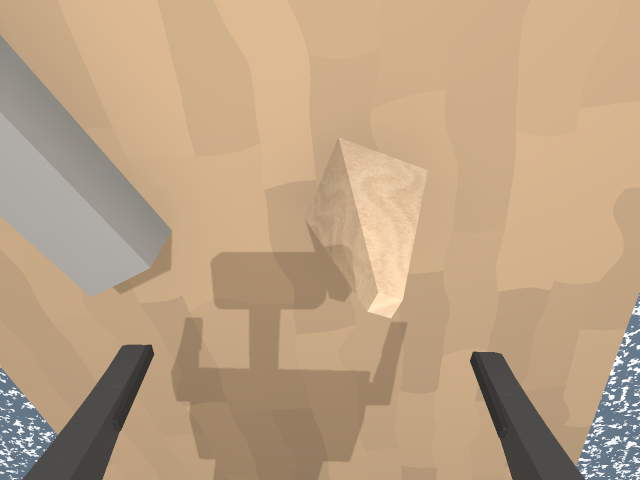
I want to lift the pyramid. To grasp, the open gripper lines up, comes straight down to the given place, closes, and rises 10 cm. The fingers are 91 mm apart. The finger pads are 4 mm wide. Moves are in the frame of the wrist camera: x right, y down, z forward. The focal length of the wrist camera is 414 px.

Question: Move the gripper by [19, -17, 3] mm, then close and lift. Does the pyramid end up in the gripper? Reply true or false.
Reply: true

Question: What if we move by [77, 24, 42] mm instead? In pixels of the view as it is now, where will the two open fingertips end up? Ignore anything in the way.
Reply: [396, 383] and [630, 387]

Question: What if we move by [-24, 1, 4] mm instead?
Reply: [76, 349] and [384, 356]

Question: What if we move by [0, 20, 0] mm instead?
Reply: [153, 419] and [470, 425]
